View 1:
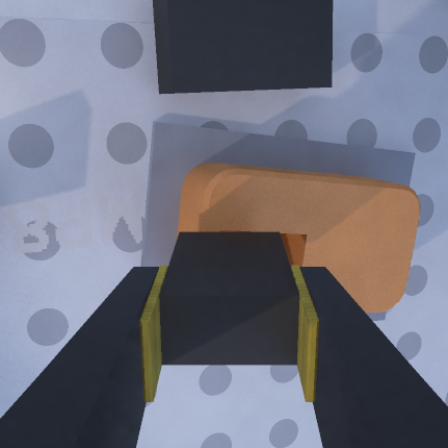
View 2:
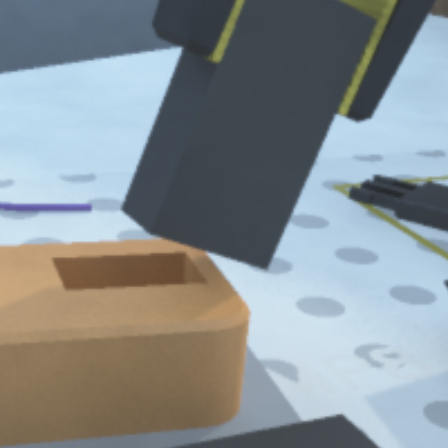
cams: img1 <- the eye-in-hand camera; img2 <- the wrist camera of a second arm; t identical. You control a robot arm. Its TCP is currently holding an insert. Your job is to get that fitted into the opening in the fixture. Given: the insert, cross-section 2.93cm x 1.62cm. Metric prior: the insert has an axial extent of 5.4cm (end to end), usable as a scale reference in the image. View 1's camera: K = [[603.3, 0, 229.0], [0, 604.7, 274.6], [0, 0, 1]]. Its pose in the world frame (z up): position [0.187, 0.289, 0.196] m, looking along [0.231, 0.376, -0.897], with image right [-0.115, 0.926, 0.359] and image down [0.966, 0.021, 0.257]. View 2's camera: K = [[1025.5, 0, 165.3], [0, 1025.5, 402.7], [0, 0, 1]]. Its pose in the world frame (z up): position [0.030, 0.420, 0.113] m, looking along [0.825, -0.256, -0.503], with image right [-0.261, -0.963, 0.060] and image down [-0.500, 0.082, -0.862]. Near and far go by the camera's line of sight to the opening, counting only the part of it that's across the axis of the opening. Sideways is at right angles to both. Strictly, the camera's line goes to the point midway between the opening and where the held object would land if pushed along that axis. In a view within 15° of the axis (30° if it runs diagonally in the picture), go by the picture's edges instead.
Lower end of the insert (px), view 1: (229, 258)
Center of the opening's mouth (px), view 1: (261, 258)
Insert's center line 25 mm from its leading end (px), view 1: (229, 286)
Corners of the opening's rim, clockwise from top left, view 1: (220, 229), (307, 234), (299, 285), (213, 283)
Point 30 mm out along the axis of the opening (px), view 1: (306, 284)
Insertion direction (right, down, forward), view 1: [-0.36, -0.26, 0.90]
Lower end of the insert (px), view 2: (194, 240)
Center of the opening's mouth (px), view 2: (128, 270)
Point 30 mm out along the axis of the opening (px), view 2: (135, 129)
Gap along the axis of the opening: 6.6 mm
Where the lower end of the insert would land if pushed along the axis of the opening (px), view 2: (191, 269)
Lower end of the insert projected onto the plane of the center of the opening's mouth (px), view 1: (221, 253)

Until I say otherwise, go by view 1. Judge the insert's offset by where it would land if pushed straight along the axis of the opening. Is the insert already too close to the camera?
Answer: Yes

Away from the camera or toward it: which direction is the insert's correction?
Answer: Away from the camera.

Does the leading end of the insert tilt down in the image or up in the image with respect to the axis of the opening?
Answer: Up

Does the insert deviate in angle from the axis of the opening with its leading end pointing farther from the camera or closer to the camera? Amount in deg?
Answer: 16° farther

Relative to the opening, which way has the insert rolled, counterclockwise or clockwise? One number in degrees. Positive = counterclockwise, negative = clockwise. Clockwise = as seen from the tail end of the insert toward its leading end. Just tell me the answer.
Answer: +8

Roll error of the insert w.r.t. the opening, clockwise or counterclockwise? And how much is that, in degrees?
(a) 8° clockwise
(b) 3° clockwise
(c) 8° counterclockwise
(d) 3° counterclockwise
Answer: c

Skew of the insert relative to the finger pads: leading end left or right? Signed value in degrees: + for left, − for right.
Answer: 0
